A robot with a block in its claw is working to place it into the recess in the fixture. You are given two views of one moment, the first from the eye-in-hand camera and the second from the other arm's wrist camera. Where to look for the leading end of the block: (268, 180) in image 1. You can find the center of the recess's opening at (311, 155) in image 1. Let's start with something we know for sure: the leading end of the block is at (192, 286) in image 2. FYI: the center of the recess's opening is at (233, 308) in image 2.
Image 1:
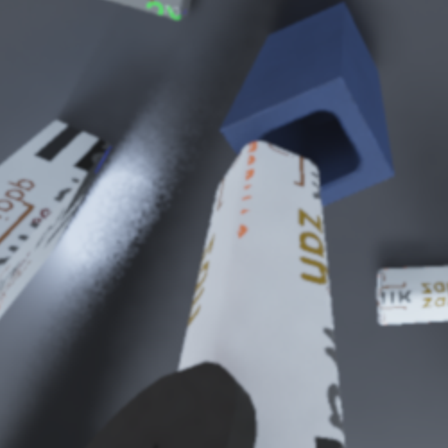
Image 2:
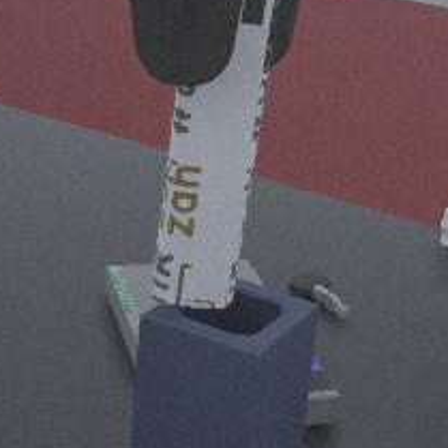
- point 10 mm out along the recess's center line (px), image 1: (307, 182)
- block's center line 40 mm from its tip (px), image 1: (258, 354)
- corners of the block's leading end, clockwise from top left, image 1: (252, 138), (318, 166), (283, 217), (216, 194)
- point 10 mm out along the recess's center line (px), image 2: (237, 266)
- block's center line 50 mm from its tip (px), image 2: (222, 77)
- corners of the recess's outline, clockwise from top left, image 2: (174, 312), (218, 282), (289, 305), (248, 337)
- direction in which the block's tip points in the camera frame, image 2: [-0.18, 0.91, 0.37]
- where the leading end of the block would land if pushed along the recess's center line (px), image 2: (191, 295)
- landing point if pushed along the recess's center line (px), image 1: (270, 174)
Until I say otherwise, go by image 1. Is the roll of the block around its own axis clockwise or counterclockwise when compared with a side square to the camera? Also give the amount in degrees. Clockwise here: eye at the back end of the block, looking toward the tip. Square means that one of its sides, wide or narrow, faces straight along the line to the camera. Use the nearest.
clockwise, 26°
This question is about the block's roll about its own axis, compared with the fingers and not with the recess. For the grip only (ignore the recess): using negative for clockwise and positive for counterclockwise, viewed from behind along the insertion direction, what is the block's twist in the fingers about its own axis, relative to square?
31°
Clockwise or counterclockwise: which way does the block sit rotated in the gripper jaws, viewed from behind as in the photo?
Counterclockwise
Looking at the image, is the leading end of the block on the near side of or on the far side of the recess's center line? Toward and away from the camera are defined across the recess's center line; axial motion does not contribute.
far side
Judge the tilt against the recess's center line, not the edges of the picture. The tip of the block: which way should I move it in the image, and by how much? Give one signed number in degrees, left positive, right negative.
-7°
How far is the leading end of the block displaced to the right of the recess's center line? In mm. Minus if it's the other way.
-8.0
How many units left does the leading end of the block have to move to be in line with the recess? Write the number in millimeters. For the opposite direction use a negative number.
-8.0
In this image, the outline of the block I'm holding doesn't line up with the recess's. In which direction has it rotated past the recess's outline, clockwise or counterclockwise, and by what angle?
Counterclockwise, 32°.
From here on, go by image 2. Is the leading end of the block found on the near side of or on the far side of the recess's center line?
far side
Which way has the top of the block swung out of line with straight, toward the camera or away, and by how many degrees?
Toward the camera, 6°
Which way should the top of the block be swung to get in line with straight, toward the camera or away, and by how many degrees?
Away from the camera, 6°
